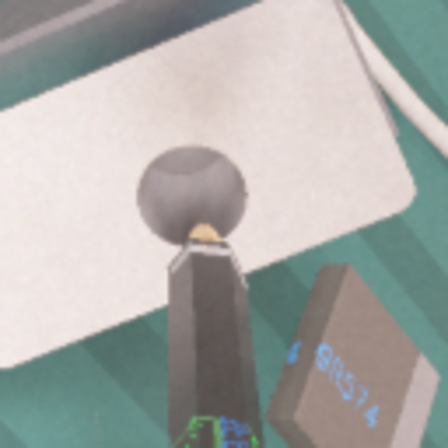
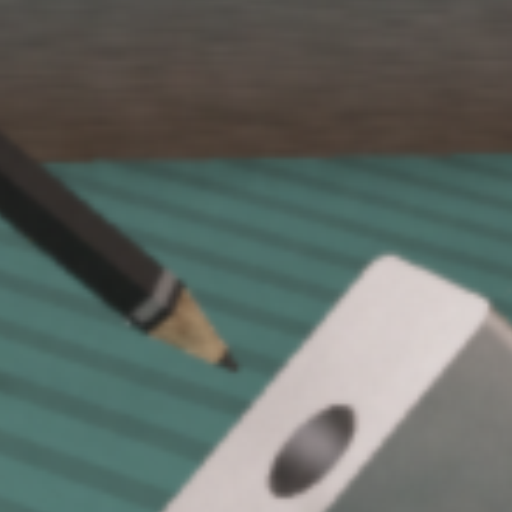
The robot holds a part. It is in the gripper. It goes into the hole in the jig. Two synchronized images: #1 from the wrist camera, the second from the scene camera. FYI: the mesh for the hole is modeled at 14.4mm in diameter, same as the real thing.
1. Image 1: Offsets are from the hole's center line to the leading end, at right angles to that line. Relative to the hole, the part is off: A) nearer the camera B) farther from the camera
A
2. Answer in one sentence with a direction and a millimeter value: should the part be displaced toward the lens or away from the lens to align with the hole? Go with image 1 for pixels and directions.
It should be displaced 2.2 mm away from the lens.
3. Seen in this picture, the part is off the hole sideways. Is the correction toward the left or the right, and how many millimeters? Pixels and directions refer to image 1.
Toward the left, 0.8 mm
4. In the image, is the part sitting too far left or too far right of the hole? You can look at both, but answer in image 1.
Right
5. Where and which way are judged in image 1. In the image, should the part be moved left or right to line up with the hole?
Left
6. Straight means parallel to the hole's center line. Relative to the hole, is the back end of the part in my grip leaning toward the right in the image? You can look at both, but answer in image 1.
No
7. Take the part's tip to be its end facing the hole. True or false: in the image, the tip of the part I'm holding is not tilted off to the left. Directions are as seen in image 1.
True
